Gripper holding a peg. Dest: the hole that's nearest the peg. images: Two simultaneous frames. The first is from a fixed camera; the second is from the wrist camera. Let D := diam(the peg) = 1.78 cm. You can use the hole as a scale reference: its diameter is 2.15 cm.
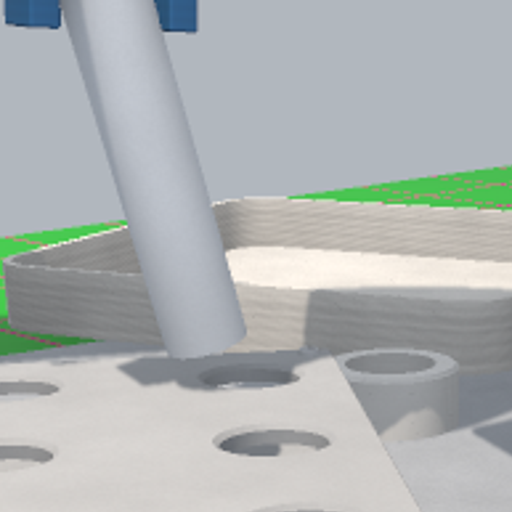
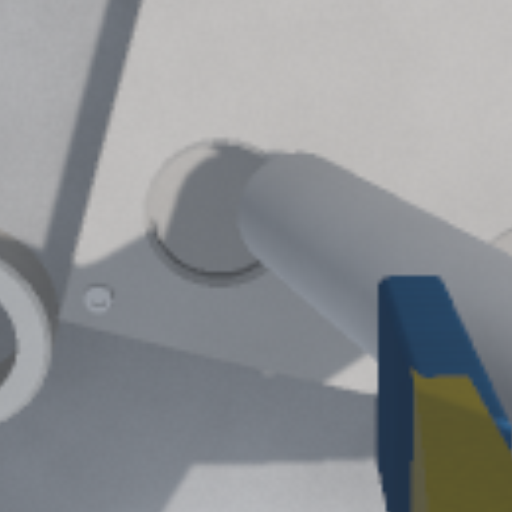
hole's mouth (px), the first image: (251, 375)
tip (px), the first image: (207, 342)
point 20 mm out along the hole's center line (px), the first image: (247, 284)
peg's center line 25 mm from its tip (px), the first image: (174, 230)
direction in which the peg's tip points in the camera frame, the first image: [0.22, 0.85, 0.48]
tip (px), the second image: (296, 211)
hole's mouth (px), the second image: (220, 214)
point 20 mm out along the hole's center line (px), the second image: (225, 252)
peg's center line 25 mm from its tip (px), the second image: (361, 256)
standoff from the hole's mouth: 9.1 mm
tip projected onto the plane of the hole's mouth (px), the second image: (290, 196)
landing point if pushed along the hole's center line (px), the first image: (209, 383)
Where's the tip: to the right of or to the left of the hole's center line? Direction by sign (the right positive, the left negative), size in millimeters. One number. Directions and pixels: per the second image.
11.1
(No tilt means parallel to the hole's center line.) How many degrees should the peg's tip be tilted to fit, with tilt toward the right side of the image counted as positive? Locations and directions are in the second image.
14°
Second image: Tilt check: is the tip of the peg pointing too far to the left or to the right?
left
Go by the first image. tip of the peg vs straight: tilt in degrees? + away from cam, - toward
+6°
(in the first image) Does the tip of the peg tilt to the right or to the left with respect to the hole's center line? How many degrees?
13 degrees right
